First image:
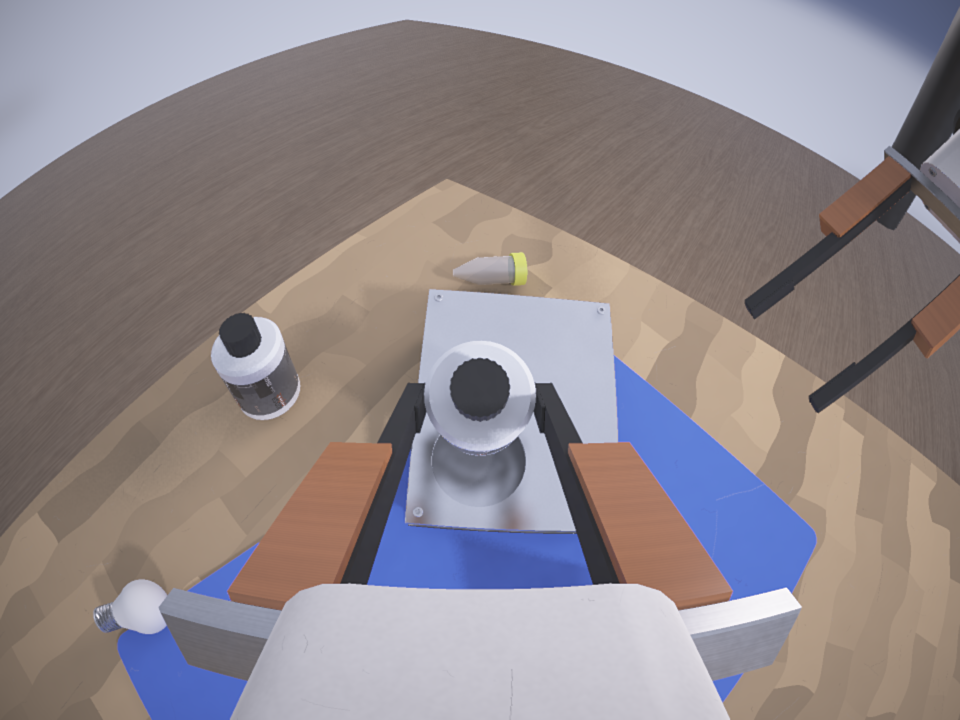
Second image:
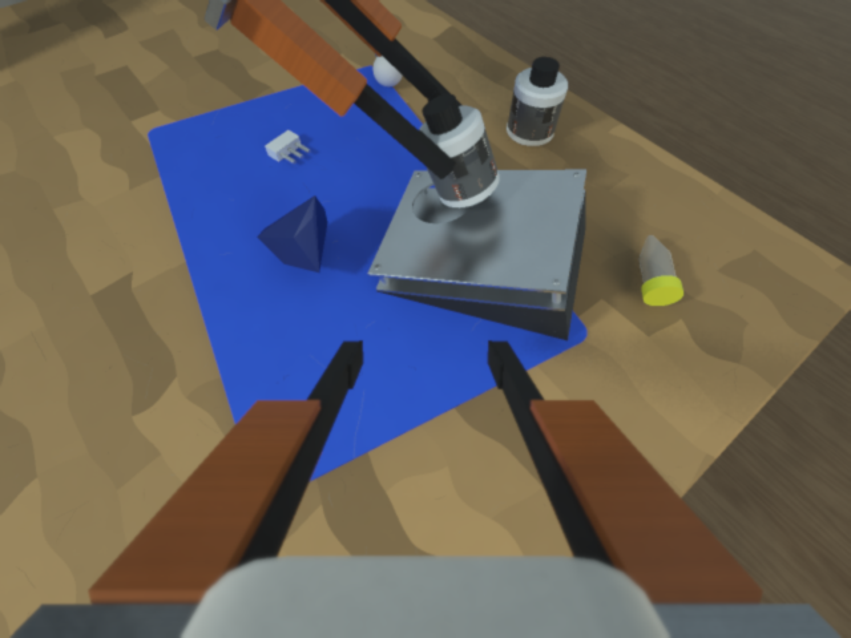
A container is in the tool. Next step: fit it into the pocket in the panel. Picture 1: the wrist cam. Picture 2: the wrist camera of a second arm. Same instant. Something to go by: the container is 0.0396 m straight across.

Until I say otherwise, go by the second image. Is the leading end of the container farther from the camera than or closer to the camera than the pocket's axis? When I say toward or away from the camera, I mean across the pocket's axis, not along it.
Closer

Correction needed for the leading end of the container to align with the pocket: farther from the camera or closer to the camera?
Farther

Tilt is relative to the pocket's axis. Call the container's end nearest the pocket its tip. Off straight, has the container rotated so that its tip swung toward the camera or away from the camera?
Toward the camera

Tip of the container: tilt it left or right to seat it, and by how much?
Left by 7°

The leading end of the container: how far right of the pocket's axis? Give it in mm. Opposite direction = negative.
18.9

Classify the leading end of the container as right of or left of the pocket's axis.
Right
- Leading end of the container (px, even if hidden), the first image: [480, 411]
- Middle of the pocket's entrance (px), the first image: [479, 460]
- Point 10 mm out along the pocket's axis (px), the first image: [480, 455]
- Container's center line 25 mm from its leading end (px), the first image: [480, 402]
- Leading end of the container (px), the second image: [469, 188]
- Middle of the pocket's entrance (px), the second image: [442, 200]
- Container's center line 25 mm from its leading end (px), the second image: [457, 154]
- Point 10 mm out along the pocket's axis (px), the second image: [439, 188]
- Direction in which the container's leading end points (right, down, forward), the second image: [0.37, 0.59, 0.72]
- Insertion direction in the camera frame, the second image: [0.24, 0.55, 0.80]
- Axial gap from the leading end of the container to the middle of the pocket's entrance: 9.5 mm
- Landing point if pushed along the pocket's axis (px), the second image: [472, 200]
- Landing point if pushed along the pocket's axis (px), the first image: [479, 417]

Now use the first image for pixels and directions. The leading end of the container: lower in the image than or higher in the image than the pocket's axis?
Higher

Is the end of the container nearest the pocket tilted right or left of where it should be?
right

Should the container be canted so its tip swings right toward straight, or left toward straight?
Left
